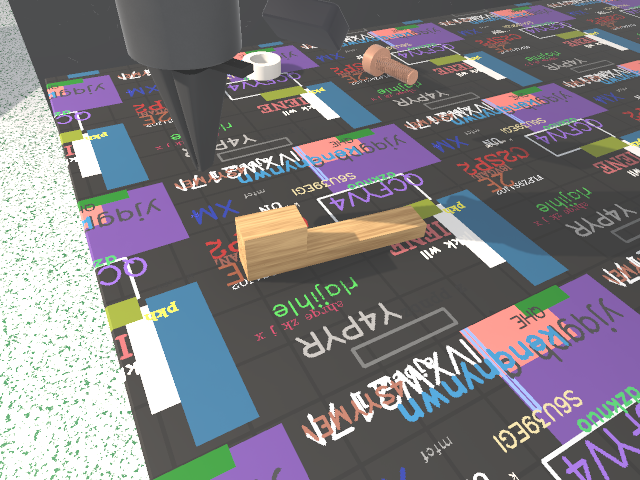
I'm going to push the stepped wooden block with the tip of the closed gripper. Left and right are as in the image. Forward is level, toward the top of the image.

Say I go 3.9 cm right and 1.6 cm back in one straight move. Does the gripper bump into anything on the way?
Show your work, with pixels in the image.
Path of the gripper's tip: [205, 167] to [252, 181]
Height above the table: 5.5 cm to 5.5 cm
Nothing is in the way.
Answer: No.
